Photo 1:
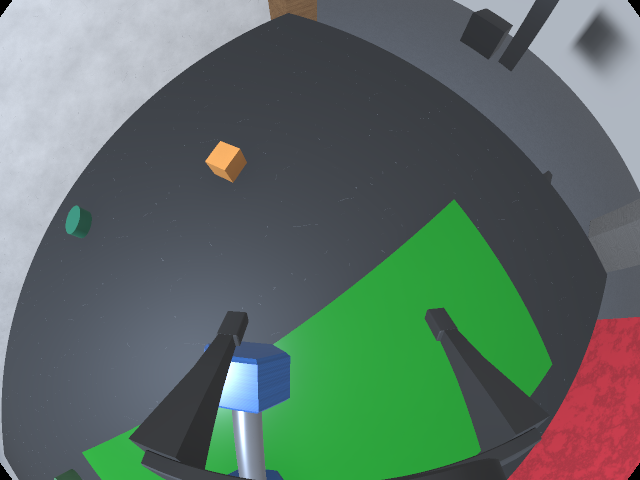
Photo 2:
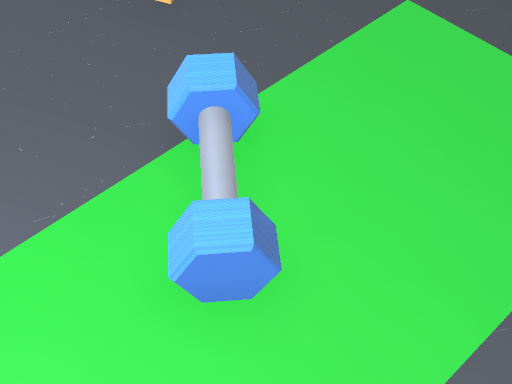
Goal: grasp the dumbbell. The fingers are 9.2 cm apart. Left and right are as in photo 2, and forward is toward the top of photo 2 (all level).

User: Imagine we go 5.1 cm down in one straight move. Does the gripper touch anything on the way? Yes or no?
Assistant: No
